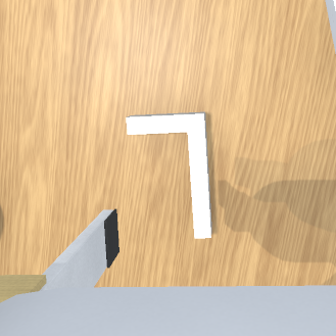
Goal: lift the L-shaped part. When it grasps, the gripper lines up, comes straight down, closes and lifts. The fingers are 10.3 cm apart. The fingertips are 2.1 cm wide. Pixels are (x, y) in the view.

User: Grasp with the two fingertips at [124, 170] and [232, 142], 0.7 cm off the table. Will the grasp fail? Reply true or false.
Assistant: false
